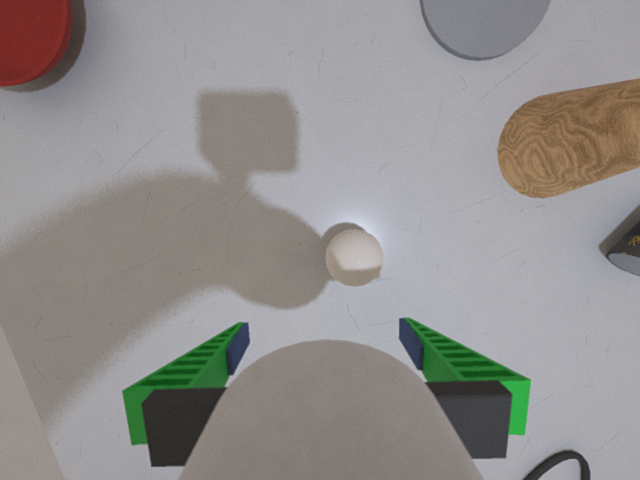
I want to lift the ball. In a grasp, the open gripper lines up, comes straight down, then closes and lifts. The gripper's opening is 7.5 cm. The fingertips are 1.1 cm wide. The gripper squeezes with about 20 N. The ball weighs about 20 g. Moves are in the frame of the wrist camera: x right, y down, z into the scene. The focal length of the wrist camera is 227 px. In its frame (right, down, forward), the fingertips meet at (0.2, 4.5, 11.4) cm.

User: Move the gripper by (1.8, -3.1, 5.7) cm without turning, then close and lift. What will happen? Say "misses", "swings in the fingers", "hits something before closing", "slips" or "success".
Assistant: success

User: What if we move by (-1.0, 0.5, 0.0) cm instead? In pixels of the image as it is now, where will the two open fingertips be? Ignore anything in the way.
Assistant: (229, 341) and (378, 337)

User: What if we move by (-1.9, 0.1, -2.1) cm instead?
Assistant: (186, 355) and (368, 351)

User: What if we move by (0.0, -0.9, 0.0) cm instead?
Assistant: (249, 313) and (398, 309)

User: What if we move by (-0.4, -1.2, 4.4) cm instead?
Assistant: (263, 289) and (371, 286)

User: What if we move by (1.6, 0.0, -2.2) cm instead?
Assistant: (272, 354) and (457, 349)

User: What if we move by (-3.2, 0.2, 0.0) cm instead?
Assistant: (186, 336) and (335, 332)

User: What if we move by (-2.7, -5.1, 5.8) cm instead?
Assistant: (238, 234) and (336, 231)
